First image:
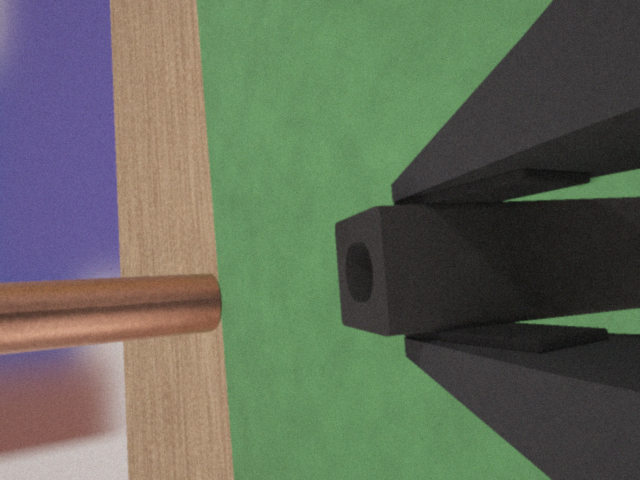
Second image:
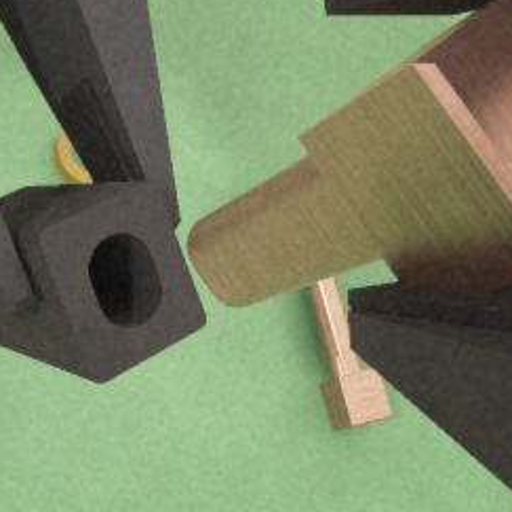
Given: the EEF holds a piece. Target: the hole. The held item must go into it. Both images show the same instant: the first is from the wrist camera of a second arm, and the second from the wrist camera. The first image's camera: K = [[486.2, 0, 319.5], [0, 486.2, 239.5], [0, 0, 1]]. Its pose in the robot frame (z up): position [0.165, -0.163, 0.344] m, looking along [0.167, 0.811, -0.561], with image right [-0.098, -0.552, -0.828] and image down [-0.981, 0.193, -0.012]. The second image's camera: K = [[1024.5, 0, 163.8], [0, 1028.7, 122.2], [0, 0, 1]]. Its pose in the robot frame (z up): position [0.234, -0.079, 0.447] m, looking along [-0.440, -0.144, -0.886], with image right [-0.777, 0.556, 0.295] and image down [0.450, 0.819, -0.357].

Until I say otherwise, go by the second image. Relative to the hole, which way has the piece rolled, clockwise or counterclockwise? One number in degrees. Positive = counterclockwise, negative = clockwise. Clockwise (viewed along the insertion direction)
9
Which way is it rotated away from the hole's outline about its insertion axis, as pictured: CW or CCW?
CCW
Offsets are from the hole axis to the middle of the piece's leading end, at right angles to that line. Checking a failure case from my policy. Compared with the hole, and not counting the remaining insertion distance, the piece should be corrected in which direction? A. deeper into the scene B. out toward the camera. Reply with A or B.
B
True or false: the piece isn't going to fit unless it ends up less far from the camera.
True
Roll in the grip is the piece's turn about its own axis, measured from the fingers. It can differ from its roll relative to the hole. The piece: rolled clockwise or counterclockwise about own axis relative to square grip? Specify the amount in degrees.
Counterclockwise, 28°
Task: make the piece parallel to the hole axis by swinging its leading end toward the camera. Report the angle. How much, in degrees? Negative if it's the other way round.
9
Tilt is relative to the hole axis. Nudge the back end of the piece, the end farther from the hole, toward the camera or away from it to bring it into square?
Away from it
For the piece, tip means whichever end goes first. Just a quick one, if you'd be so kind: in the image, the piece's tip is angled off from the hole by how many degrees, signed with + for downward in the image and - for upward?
+12°
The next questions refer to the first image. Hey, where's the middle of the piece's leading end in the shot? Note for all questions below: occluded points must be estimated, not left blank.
(209, 303)
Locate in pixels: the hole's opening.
(358, 272)
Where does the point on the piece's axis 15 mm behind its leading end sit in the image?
(120, 310)
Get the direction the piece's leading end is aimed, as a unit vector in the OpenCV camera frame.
[0.86, -0.01, 0.50]
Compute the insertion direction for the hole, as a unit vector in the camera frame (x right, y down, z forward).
[0.96, -0.05, 0.27]
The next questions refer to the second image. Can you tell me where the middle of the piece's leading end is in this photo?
(226, 261)
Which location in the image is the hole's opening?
(125, 280)
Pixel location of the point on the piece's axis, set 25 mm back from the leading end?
(306, 223)
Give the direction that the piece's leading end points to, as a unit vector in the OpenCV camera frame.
[-0.34, 0.30, 0.89]
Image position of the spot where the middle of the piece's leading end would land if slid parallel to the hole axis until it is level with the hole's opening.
(136, 252)
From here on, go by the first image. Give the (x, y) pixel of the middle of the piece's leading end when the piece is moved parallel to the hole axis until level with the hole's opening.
(365, 290)
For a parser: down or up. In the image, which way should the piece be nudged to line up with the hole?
up
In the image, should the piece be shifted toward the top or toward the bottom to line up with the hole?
Toward the top
